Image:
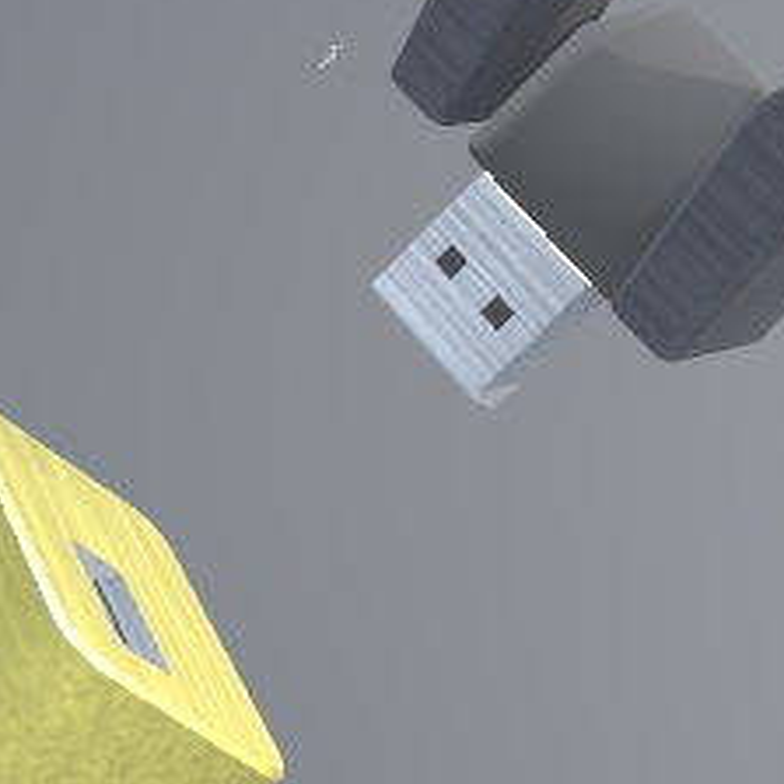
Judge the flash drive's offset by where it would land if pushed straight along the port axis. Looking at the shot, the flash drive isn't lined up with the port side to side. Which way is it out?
Right

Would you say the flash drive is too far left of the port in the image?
No

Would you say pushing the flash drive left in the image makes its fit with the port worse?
No
